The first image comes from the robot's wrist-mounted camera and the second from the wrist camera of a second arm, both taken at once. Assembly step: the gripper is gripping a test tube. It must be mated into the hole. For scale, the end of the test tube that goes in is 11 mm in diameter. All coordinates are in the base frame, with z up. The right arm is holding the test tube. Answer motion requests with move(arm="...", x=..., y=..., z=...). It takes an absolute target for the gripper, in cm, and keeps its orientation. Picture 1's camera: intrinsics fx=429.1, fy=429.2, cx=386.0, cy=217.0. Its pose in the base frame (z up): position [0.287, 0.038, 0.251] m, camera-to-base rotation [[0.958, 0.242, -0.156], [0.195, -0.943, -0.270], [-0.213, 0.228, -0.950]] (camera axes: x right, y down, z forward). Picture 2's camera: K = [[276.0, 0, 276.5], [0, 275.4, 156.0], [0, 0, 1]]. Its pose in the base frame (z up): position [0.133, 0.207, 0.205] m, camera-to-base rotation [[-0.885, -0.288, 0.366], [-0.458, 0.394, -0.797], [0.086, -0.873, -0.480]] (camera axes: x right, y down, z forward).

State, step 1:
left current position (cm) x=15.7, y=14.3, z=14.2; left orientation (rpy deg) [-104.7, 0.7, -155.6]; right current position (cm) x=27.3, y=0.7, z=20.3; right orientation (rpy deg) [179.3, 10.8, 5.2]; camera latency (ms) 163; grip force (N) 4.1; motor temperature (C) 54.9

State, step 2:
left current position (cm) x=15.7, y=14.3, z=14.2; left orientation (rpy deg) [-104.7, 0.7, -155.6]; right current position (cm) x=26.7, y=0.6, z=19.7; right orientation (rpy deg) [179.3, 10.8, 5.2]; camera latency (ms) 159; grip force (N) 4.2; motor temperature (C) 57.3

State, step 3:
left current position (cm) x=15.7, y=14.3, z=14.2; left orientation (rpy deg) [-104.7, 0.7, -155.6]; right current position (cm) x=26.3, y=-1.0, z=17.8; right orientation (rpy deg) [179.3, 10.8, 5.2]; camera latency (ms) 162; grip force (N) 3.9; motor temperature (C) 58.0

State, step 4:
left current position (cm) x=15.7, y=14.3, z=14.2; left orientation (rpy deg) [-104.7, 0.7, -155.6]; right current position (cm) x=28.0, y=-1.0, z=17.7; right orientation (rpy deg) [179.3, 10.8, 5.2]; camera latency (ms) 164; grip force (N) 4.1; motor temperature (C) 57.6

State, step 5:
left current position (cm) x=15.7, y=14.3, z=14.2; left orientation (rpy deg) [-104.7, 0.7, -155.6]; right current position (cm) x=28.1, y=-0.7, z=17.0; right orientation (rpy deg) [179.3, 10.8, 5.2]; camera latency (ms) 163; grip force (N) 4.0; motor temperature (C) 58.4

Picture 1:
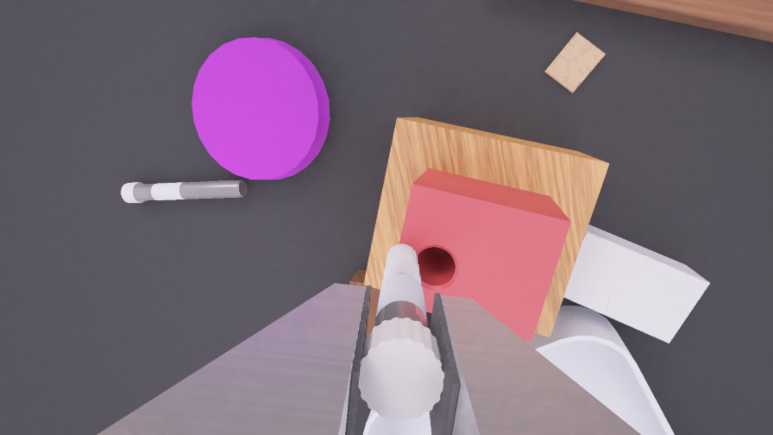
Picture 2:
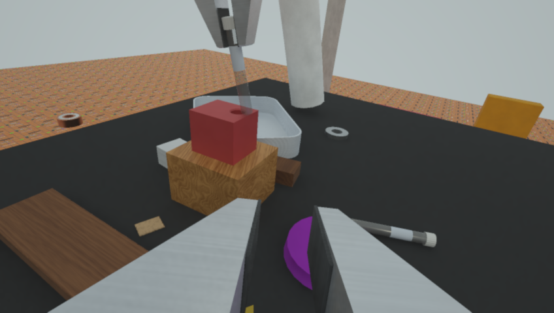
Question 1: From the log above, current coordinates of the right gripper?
x=28.1, y=-0.7, z=17.0

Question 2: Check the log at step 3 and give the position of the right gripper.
x=26.3, y=-1.0, z=17.8

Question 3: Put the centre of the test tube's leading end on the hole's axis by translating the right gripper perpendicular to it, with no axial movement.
move(arm="right", x=29.3, y=-0.8, z=17.0)
